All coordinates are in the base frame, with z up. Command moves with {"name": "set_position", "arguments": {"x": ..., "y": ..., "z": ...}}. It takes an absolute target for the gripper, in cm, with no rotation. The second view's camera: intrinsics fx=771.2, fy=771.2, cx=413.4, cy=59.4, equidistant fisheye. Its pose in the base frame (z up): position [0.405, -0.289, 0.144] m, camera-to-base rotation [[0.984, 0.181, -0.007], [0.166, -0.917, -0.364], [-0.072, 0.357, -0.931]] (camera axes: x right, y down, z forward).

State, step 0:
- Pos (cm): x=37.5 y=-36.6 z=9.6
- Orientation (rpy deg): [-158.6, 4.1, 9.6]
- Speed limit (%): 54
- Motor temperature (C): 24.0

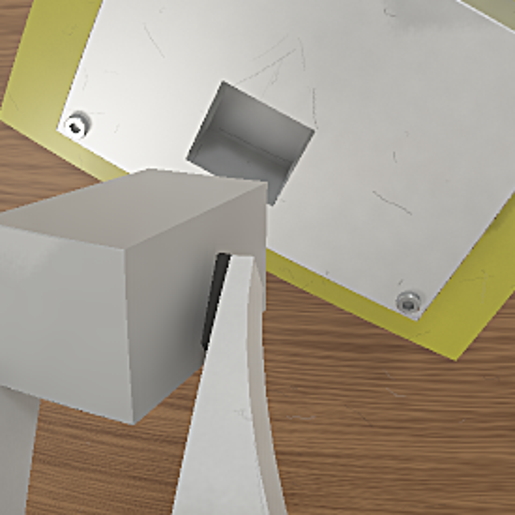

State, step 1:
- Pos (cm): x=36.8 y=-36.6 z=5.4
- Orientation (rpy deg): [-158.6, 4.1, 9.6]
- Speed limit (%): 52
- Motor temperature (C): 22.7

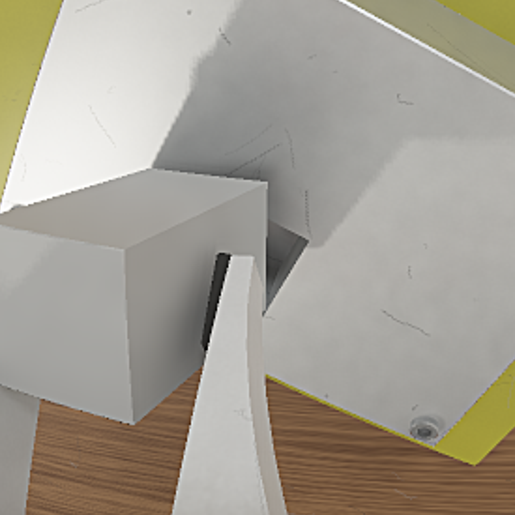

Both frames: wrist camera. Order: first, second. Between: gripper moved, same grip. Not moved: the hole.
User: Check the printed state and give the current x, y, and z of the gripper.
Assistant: x=36.8 y=-36.6 z=5.4

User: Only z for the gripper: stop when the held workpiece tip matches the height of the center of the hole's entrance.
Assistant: {"name": "set_position", "arguments": {"x": 36.8, "y": -36.6, "z": 4.9}}

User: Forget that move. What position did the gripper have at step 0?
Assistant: x=37.5 y=-36.6 z=9.6
